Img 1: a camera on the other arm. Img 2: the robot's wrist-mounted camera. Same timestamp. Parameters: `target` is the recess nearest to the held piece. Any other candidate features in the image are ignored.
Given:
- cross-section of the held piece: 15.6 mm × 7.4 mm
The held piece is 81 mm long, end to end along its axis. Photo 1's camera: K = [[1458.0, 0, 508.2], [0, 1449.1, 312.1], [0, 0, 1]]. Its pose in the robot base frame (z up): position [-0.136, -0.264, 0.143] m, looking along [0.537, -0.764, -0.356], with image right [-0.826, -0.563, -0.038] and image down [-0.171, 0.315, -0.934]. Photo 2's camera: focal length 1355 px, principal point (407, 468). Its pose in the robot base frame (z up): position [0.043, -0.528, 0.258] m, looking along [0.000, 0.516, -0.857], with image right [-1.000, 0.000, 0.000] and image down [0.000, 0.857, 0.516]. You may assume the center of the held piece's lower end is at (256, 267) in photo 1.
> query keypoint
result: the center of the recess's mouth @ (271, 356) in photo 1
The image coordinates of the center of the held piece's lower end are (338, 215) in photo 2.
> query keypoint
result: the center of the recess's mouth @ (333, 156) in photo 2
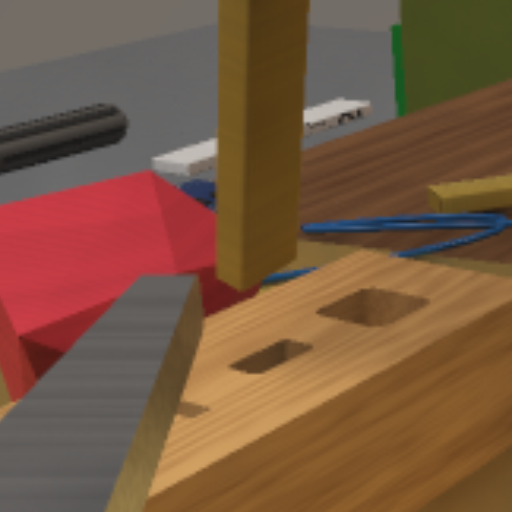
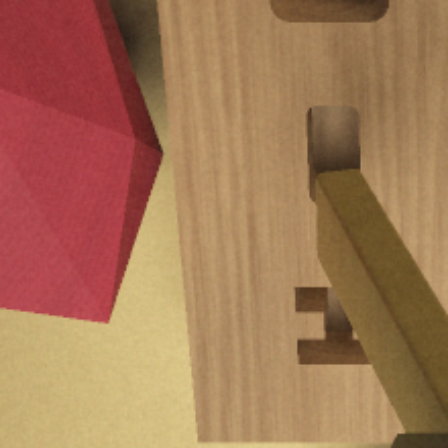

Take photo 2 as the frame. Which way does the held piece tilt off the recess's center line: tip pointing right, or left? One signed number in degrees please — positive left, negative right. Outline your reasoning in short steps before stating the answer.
Tip at (338, 215)
50 mm back along its center line: (438, 395)
If it were straight, that would be at (321, 355)
The difference has a component of 122.6 px right
At about 7.76 px/mm, that's 122.6 / 7.76 = 15.8 mm
Its back end leans asin(15.8 / 50) = 18° that way, so its tip points left
Answer: 18

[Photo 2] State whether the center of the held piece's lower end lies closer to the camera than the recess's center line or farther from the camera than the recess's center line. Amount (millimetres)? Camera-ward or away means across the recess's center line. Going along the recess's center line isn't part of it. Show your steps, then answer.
Photo 2: tip at (338, 215), recess at (333, 156)
Photo 1: tip at (256, 267), recess at (271, 356)
Let g be the gap along the axis, d the offset away from photo 2's camera, and s the offset to the right in photo 2
s ≈ 2.1 mm
In photo 2 it looks 8.9 mm out along the axis: 0.31 g + 0.95 d - 0.01 s = 8.9
In photo 1 it looks 17.3 mm out along the axis: 0.93 g - 0.22 d - 0.3 s = 17.3
Solving: g = 20.0 mm, d = 2.9 mm
Answer: 2.9 mm farther

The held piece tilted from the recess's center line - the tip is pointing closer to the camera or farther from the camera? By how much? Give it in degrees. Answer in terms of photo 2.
6° closer
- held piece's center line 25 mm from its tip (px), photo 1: (260, 156)
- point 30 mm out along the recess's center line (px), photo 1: (256, 211)
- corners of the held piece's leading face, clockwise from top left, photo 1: (213, 276), (270, 242), (298, 258), (242, 293)
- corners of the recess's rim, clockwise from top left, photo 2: (305, 105), (359, 105), (361, 204), (309, 204)
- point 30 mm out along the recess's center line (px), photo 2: (324, 219)
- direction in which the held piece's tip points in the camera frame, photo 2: [-0.30, -0.61, 0.73]
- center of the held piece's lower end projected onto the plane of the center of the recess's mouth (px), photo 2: (343, 173)
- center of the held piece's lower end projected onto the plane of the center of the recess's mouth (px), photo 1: (266, 363)
